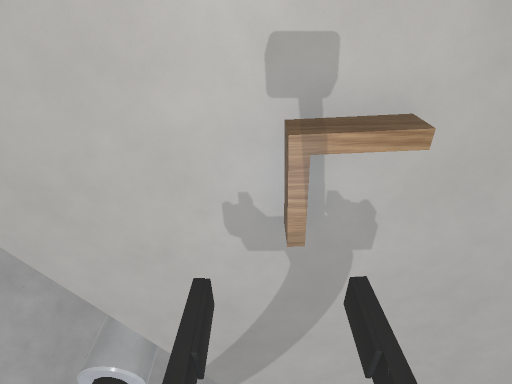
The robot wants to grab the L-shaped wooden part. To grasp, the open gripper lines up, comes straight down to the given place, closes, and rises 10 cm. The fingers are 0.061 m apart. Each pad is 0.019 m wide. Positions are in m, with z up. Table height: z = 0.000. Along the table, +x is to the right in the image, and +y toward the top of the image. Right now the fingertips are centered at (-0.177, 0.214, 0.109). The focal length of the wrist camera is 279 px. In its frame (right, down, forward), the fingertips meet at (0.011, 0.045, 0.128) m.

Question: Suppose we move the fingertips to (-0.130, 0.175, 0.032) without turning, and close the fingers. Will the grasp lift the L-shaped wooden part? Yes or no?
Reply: No
